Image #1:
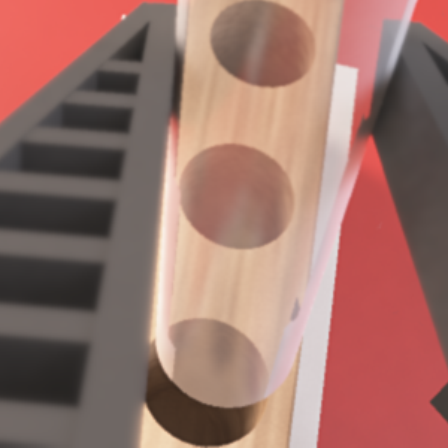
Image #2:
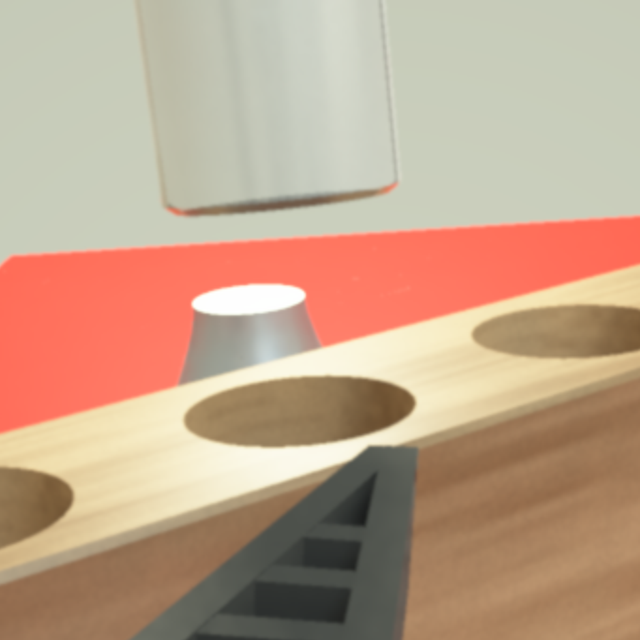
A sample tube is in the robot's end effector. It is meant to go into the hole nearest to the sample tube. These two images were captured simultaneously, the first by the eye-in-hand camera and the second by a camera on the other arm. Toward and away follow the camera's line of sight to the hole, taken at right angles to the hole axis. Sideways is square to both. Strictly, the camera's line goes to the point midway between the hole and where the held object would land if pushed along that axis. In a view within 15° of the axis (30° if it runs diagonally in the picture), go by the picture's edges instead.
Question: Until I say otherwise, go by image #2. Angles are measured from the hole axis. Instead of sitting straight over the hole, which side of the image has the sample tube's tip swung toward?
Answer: Right
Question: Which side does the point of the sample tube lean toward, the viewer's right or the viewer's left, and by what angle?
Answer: The viewer's right, 2°
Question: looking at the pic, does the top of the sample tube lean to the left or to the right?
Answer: left
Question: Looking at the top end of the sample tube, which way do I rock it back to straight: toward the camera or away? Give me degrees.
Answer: Toward the camera, 6°
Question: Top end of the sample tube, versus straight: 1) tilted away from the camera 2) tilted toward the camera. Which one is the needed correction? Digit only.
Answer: 2
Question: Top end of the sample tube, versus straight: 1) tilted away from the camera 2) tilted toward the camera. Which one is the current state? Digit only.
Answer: 1
